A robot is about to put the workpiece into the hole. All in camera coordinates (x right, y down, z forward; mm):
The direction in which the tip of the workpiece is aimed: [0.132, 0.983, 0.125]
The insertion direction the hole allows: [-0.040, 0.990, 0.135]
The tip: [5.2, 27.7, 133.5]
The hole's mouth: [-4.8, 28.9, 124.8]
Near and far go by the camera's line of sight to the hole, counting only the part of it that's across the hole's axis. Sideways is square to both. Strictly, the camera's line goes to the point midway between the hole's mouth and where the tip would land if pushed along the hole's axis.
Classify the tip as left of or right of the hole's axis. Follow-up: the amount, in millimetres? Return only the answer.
Right, 10 mm
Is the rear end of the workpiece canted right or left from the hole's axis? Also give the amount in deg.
Left, 10°
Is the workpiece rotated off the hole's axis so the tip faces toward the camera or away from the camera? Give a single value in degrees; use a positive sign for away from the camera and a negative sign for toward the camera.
0
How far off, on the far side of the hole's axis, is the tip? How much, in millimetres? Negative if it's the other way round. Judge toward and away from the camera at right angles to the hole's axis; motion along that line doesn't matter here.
9
